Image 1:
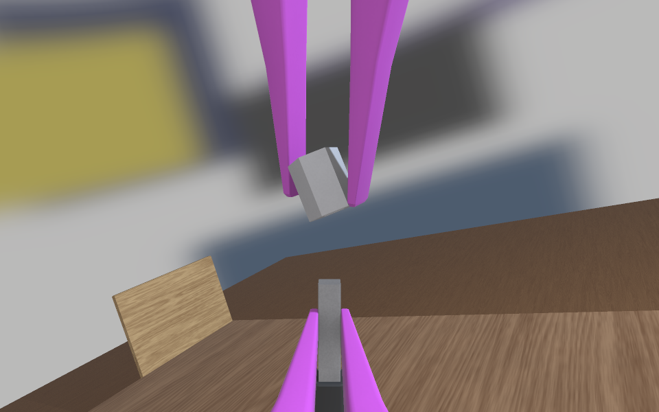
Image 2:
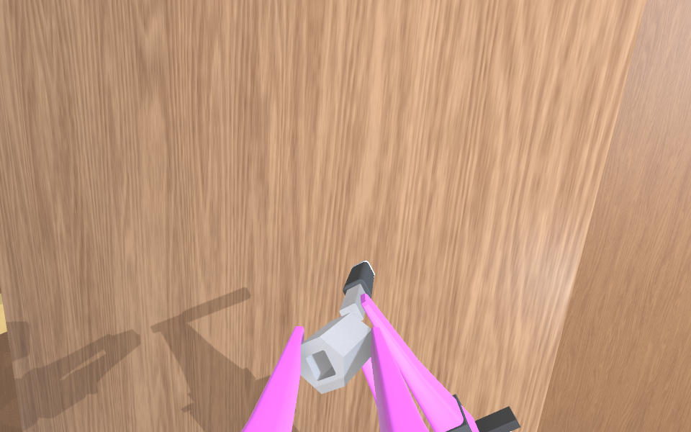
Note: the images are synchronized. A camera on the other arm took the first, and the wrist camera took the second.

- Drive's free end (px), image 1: [329, 281]
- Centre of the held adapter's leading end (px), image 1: [334, 212]
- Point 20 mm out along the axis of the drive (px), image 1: [329, 235]
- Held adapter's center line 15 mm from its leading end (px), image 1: [321, 179]
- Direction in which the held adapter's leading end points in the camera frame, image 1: [0.37, 0.93, -0.05]
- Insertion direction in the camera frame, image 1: [0.00, 1.00, 0.05]
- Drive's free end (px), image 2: [351, 315]
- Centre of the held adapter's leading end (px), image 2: [351, 337]
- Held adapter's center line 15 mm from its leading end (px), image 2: [334, 353]
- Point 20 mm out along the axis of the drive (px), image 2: [347, 329]
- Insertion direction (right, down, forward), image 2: [0.10, -0.06, 0.99]
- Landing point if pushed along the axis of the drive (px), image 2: [356, 315]
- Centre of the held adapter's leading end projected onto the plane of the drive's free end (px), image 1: [334, 282]

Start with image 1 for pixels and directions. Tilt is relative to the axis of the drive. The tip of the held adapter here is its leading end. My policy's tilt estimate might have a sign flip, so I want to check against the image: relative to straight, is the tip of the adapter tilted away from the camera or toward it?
The tip is tilted toward the camera.

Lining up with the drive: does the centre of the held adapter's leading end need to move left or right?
Left

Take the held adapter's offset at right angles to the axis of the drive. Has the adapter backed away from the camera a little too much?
No

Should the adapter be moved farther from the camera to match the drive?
Yes

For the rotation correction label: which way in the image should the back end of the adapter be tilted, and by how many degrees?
Right, 21.9°

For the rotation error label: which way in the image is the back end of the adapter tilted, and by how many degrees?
Left, 21.9°
